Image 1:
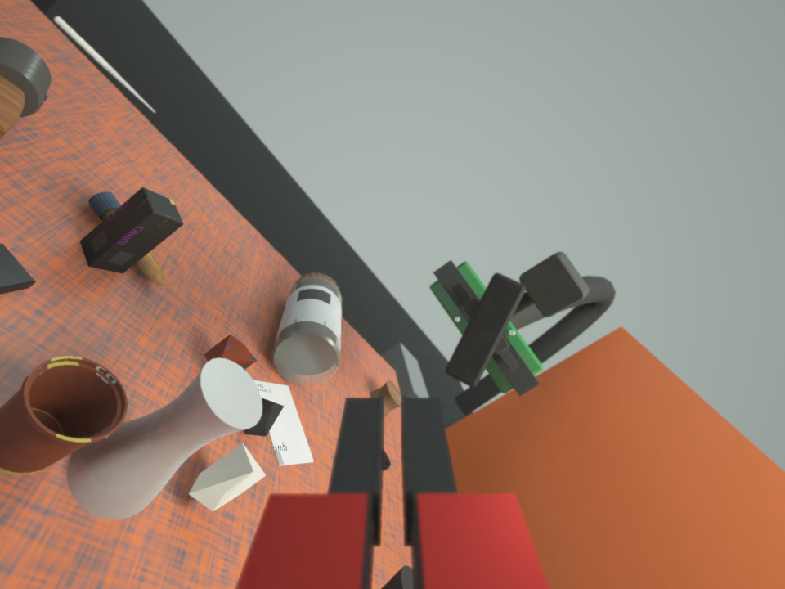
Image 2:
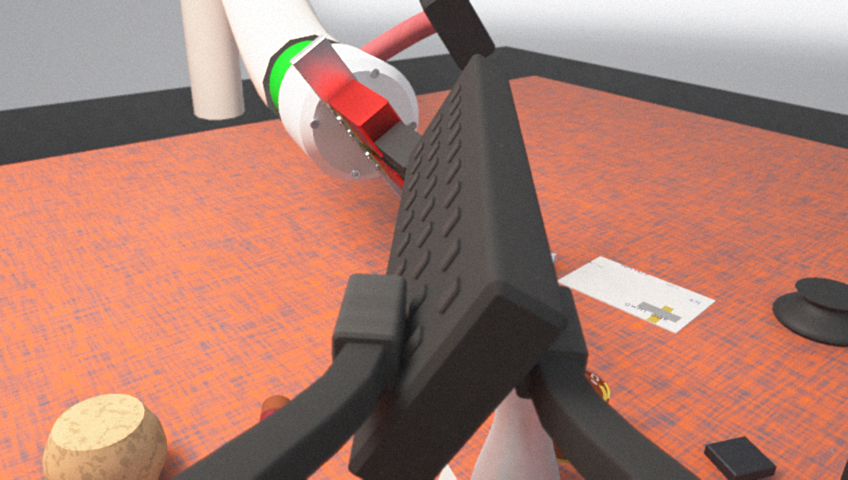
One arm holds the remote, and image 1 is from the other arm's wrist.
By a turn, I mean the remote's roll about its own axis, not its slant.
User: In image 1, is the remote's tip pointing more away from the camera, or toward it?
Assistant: Toward
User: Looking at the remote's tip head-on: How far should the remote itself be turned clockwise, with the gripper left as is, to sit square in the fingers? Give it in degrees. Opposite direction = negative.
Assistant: +29
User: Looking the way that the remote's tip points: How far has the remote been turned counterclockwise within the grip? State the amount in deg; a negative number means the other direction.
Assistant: -29
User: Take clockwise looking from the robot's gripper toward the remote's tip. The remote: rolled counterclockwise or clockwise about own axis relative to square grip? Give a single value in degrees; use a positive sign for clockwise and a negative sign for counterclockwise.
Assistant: +29
